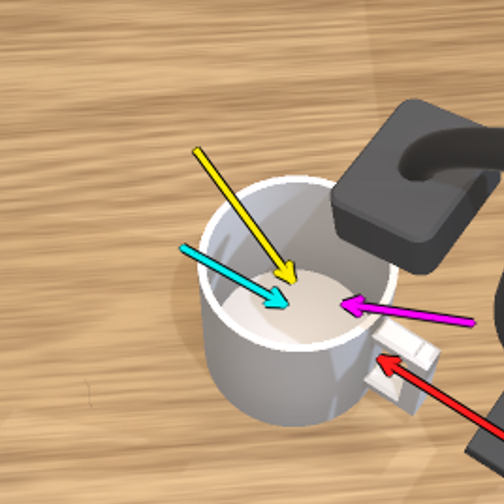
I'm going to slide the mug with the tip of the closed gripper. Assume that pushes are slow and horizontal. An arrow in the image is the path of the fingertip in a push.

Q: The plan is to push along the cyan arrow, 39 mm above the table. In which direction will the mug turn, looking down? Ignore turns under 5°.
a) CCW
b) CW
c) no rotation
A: c
